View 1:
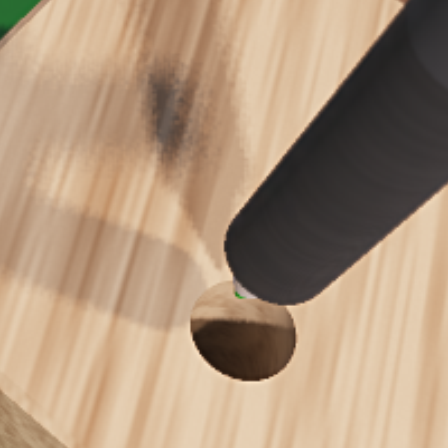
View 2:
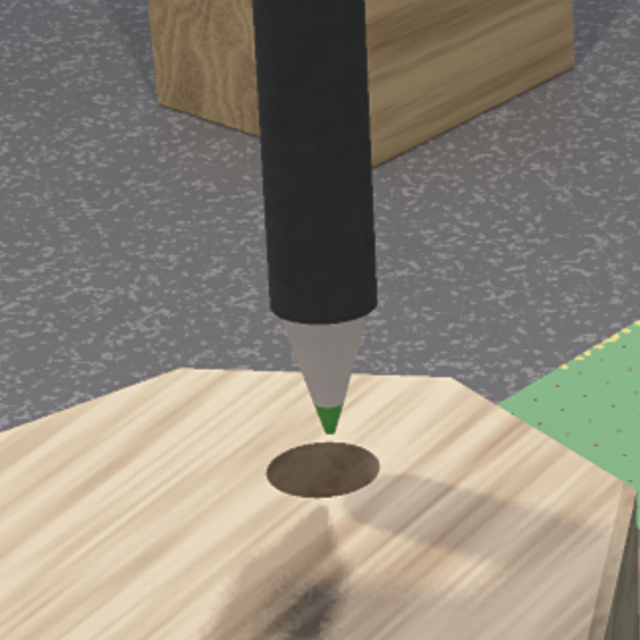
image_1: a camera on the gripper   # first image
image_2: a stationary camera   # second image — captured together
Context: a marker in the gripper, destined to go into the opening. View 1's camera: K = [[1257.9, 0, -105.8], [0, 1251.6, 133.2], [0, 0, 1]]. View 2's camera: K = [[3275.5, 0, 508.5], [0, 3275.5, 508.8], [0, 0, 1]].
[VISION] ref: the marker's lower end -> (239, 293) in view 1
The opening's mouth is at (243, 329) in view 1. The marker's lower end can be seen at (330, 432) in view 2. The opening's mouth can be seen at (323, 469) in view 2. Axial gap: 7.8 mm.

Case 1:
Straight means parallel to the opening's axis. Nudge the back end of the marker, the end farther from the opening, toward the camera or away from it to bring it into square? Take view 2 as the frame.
Toward the camera
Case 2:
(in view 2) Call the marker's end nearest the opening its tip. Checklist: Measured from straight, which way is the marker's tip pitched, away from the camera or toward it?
The tip is pitched 4° toward the camera.
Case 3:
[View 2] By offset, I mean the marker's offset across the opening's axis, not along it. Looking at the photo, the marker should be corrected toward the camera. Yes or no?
No
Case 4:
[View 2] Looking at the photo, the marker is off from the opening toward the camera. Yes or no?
Yes
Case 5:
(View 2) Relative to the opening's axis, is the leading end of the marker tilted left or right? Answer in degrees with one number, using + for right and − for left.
-1
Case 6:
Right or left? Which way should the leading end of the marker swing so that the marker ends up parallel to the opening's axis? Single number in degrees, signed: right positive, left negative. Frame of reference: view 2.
1
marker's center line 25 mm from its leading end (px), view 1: (291, 239)
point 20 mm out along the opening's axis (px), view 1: (281, 281)
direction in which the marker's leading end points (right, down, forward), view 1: [-0.03, 0.41, 0.91]
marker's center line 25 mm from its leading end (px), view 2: (322, 268)
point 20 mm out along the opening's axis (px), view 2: (313, 346)
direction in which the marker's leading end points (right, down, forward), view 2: [0.02, 0.90, 0.43]
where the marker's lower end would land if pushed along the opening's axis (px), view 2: (333, 480)
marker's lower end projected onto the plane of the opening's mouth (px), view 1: (225, 311)
